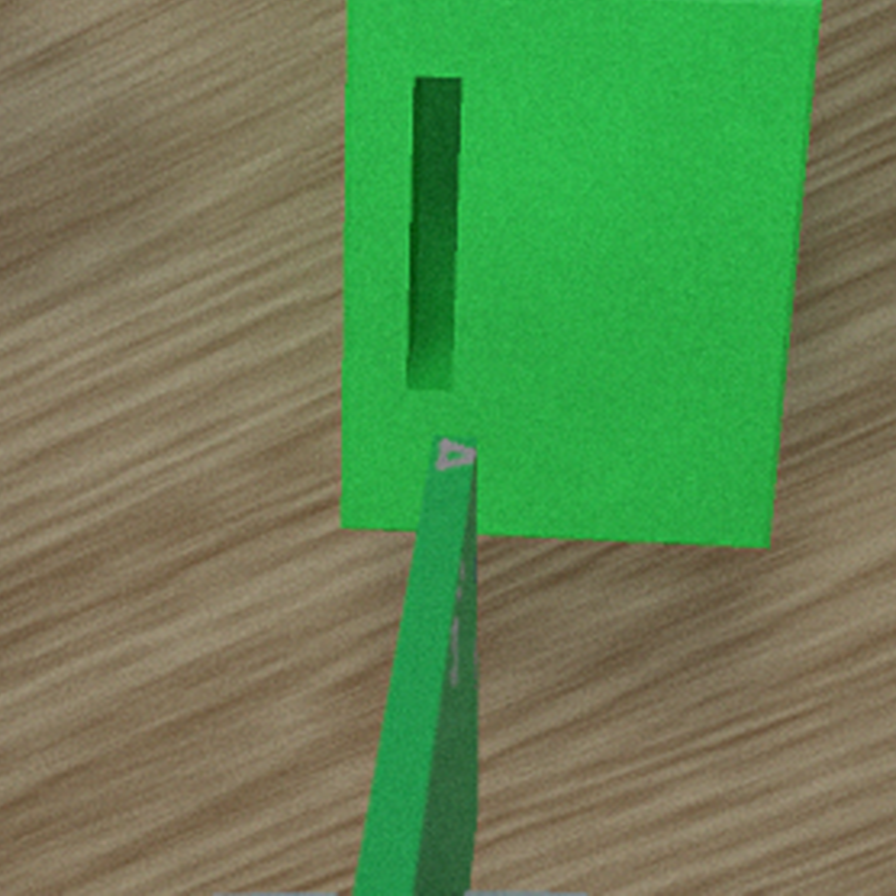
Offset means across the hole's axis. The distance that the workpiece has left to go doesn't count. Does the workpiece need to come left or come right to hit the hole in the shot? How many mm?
Left, 4 mm

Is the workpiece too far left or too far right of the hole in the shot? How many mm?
Right, 4 mm

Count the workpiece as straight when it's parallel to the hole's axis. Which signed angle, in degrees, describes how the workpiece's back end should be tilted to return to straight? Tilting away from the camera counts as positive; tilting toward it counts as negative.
-7°

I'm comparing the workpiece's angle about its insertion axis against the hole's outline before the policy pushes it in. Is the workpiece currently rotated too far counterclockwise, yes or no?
Yes.

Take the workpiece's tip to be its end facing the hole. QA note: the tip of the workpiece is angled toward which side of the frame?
Right

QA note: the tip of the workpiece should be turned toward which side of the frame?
Left
